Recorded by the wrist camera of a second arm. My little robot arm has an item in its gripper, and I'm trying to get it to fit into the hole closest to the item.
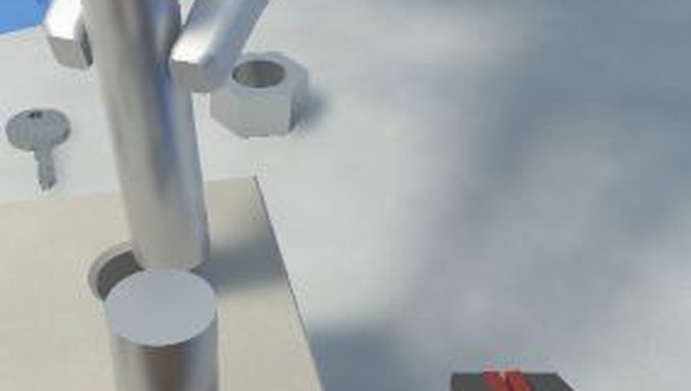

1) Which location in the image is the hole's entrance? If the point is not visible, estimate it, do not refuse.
[144, 273]
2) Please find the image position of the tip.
[172, 247]
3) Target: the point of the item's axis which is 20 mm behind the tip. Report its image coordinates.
[155, 148]
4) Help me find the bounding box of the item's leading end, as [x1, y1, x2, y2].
[133, 221, 210, 274]
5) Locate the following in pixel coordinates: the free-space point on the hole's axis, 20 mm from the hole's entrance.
[134, 176]
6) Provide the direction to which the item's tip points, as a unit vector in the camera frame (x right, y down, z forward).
[0.10, 0.69, 0.72]
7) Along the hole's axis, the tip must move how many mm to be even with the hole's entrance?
7 mm
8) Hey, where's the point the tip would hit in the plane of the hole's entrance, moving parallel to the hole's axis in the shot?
[174, 278]
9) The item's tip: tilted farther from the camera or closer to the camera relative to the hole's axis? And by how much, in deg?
3° farther
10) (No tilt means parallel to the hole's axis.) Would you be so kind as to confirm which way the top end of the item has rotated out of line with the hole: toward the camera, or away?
Toward
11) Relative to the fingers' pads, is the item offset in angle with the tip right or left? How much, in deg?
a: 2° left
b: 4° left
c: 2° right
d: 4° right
d
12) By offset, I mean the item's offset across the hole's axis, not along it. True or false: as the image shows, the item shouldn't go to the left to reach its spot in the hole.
False
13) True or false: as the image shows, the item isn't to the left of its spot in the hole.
True
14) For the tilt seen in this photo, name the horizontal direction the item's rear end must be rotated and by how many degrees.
Right, 4°
